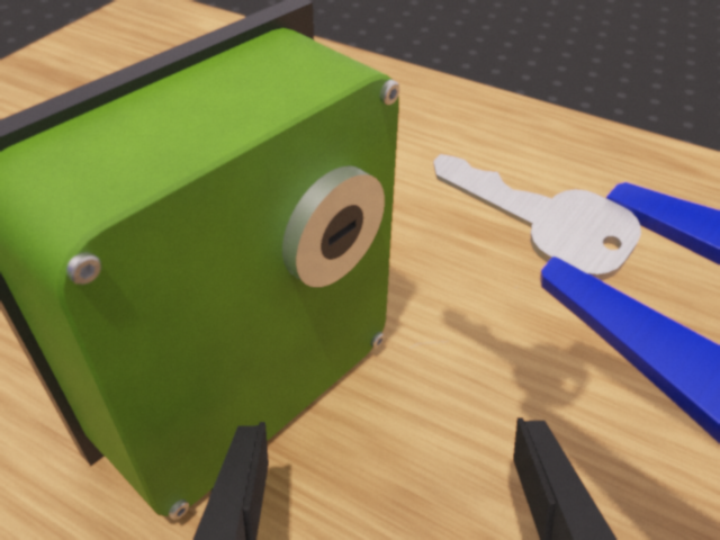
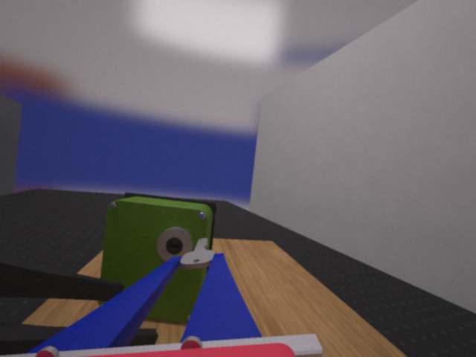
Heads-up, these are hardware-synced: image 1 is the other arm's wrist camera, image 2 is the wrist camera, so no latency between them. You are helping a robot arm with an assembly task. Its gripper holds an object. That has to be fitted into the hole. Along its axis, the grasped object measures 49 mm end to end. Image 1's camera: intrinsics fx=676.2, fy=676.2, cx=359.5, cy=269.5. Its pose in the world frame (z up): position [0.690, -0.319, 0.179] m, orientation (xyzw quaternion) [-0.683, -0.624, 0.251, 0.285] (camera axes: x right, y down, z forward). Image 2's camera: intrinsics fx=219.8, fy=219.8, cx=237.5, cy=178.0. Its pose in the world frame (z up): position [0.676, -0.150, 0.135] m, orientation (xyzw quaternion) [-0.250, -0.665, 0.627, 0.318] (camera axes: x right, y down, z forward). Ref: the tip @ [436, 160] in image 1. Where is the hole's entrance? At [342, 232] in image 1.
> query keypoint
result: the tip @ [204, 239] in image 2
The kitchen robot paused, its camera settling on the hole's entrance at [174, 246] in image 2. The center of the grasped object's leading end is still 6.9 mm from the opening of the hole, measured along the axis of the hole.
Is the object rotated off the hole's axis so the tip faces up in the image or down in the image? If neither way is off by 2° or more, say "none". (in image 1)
none
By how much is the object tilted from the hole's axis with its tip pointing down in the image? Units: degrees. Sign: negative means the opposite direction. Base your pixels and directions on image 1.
+1
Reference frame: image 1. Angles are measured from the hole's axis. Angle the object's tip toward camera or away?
away
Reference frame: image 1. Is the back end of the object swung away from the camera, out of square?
Yes
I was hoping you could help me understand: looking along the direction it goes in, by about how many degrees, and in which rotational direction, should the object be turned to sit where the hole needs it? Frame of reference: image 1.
11° clockwise
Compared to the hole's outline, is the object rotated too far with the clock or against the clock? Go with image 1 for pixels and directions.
against
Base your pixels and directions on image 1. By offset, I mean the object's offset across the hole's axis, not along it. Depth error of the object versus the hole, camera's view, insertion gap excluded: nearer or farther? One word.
farther
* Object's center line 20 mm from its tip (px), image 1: [508, 196]
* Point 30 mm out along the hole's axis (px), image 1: [442, 296]
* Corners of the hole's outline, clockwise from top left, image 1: [328, 238], [356, 218], [356, 227], [328, 246]
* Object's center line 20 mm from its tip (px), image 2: [201, 248]
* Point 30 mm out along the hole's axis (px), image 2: [161, 259]
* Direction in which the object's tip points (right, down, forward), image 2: [-0.05, -0.05, 1.00]
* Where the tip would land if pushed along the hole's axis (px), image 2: [206, 236]
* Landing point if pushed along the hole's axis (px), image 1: [414, 148]
